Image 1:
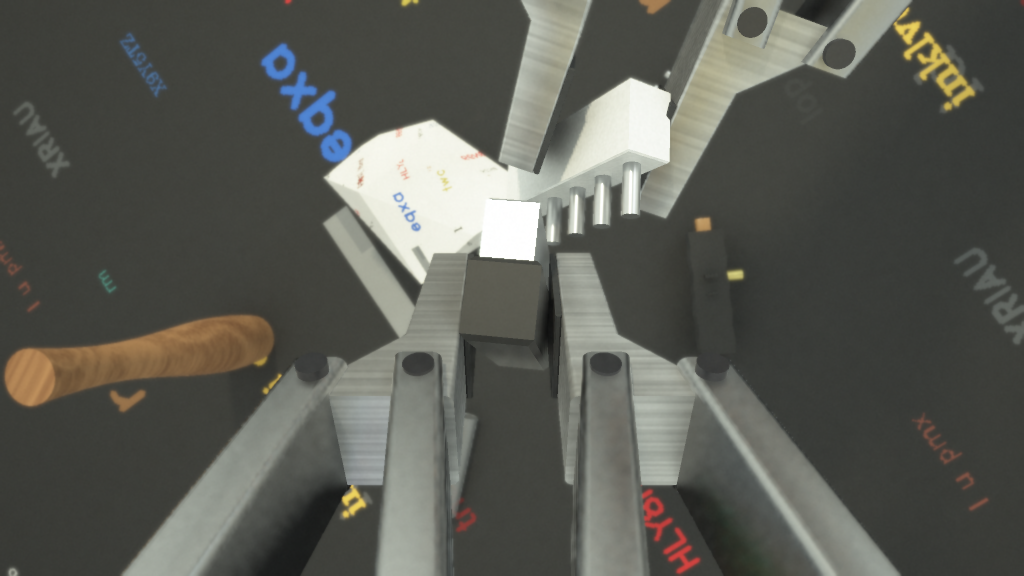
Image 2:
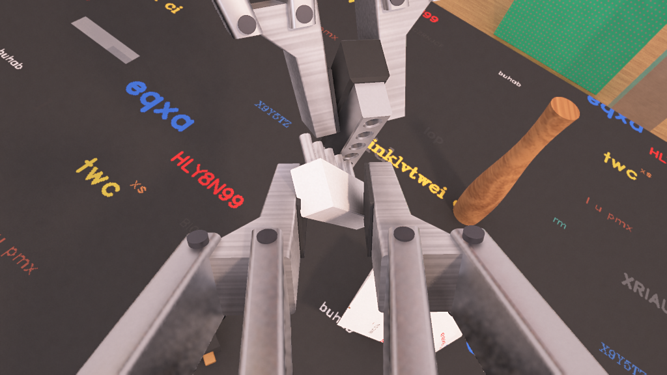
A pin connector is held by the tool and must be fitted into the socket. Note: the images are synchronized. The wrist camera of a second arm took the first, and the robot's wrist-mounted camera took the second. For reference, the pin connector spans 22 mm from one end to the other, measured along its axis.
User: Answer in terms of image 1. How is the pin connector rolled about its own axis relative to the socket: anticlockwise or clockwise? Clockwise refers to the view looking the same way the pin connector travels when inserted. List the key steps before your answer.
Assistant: Across its leading end, its midline runs from (569, 233) to (582, 236)
Matched to the socket, that would run from (567, 235) to (584, 235)
So it's rolled about 36° anticlockwise
=> anticlockwise

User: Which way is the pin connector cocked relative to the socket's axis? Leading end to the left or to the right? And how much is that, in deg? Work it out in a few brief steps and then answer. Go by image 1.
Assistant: Leading end at (575, 235)
20 mm back along its center line: (580, 137)
If it were straight, that would be at (584, 138)
The difference has a component of 5.1 px to the left
At about 5.08 px/mm, that's 5.1 / 5.08 = 1.0 mm
Its rear end leans asin(1.0 / 20) = 3° that way, so its leading end points to the right
=> right, 3 degrees

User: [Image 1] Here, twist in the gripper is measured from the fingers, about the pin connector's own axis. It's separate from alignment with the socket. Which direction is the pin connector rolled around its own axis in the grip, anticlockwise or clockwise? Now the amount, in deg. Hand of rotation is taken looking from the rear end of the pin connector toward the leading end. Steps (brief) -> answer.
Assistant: Across its leading end, its midline runs from (569, 233) to (582, 236)
Square in the fingers, that would run from (567, 234) to (583, 236)
So it's rolled about 23° anticlockwise
=> anticlockwise, 23 degrees
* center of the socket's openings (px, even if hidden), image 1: (524, 234)
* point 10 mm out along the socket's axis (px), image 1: (529, 186)
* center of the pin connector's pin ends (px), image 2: (327, 150)
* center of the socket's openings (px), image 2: (357, 146)
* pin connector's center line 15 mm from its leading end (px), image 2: (340, 196)
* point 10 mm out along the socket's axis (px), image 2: (364, 176)
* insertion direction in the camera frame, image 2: [-0.20, -0.94, 0.28]
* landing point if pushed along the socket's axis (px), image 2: (327, 148)
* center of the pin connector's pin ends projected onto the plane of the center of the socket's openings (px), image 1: (575, 237)

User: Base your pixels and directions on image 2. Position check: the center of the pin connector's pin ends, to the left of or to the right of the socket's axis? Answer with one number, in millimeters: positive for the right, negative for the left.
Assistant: -9.2

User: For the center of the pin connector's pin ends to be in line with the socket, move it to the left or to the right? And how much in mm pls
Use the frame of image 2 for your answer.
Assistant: right, 9.2 mm
